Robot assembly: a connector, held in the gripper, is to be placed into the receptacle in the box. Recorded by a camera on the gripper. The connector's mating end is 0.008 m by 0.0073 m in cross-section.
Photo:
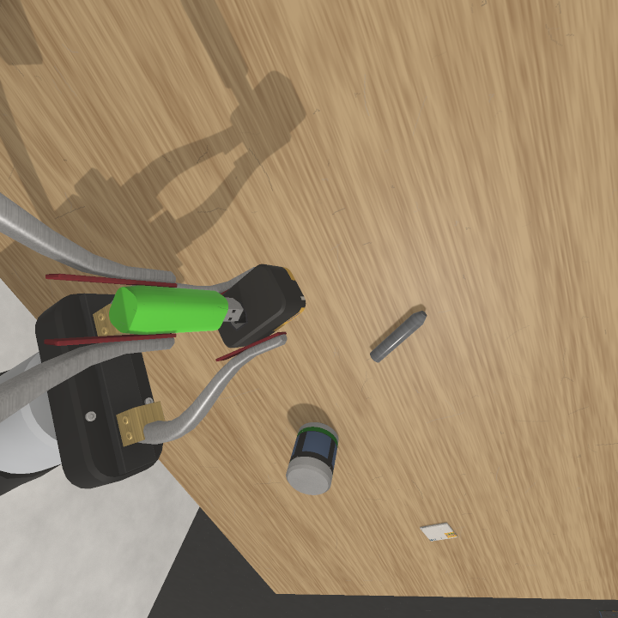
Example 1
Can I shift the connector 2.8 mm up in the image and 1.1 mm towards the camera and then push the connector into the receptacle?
No. That move goes the wrong way. Twist the connector 29° clockwise, as seen from its tail end. Move the connector 2.8 mm down in the image and 1.1 mm towards the camera. Then guide it straight in.
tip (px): x=235, y=310
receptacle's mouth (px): x=237, y=317
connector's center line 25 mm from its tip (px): x=189, y=310
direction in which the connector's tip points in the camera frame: [0.48, 0.01, 0.88]
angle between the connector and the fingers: 0°

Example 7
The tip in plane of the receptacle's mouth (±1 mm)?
yes
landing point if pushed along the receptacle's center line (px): x=235, y=310
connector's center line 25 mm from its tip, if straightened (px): x=187, y=311
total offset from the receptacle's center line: 3.0 mm
